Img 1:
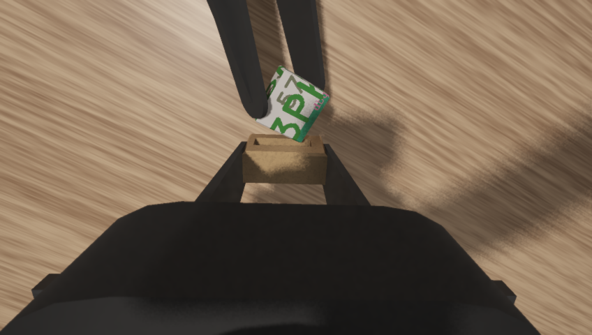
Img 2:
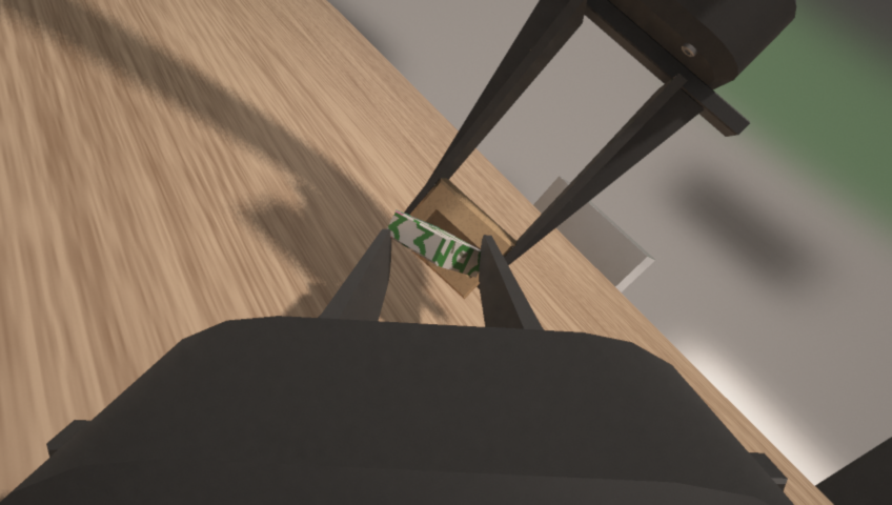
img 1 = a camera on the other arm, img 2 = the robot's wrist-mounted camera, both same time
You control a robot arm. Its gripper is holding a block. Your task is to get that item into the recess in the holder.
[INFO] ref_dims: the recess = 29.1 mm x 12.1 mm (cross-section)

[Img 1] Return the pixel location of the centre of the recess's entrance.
(282, 142)
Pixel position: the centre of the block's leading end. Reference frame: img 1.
(276, 129)
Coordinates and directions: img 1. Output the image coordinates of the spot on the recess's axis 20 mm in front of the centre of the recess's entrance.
(283, 103)
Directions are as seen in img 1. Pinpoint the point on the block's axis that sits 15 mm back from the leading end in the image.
(291, 103)
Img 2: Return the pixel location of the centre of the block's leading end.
(456, 251)
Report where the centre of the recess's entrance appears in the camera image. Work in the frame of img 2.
(453, 244)
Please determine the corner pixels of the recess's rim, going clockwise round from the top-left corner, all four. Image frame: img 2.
(436, 208), (490, 257), (470, 279), (417, 230)
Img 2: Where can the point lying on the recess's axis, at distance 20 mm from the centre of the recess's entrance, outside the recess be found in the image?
(443, 251)
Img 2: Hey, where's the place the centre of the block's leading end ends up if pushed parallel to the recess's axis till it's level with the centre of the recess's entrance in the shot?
(459, 249)
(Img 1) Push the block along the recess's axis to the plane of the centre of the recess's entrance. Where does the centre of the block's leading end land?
(276, 141)
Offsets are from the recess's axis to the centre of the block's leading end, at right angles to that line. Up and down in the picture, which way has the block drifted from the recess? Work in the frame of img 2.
Down
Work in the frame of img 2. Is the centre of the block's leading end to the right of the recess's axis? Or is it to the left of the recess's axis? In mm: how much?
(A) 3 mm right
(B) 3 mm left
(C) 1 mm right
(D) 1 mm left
A
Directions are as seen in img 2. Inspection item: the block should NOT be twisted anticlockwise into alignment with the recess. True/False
True
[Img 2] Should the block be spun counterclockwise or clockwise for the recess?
Clockwise
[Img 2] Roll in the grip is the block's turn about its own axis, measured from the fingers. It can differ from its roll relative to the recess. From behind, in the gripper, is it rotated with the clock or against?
with
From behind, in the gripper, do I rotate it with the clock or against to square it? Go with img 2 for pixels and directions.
against
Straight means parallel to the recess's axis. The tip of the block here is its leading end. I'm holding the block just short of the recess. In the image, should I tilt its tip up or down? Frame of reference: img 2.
Up
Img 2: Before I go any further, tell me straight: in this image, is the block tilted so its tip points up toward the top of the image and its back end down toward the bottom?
No
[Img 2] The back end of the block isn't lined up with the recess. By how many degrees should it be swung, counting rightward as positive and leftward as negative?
+22.0°
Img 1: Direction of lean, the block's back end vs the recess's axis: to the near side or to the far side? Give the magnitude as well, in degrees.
0.3° to the far side
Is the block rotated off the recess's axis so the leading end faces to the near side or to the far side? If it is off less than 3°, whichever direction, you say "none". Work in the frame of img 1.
none
